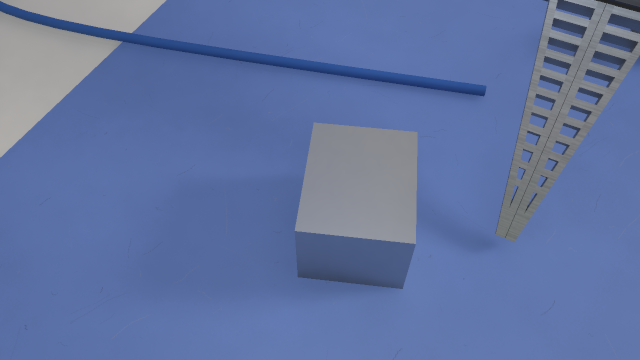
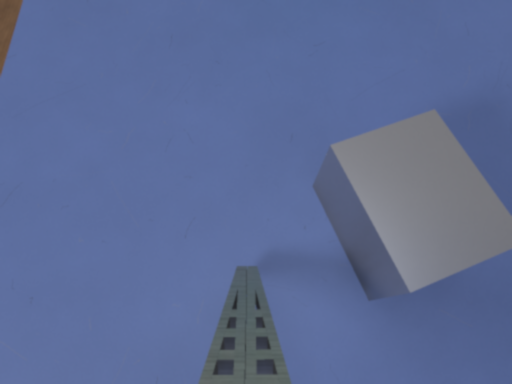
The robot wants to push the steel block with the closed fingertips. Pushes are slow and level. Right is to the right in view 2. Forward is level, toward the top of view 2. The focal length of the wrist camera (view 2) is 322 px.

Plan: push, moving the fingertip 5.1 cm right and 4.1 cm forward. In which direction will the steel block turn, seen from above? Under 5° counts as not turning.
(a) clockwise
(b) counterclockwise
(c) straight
a

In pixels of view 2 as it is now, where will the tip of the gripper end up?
(354, 186)

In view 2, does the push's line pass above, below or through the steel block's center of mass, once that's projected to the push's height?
Above it
